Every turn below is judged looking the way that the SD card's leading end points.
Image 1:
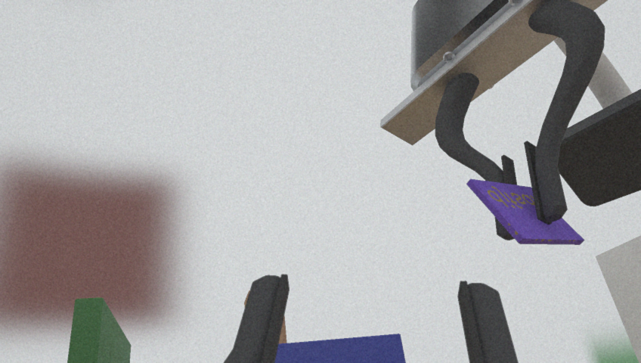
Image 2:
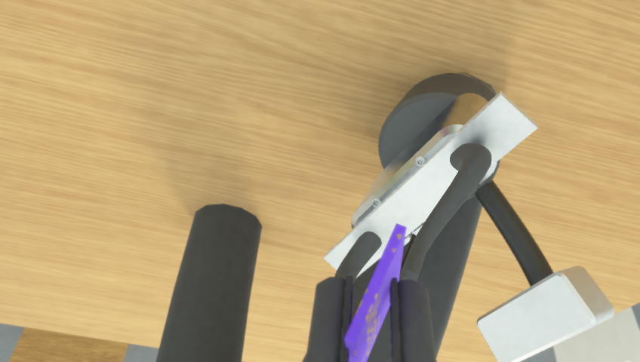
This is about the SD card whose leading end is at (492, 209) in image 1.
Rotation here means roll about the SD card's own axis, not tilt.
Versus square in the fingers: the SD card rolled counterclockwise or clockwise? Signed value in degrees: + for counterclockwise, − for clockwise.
-22.1
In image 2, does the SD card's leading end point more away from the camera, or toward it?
away
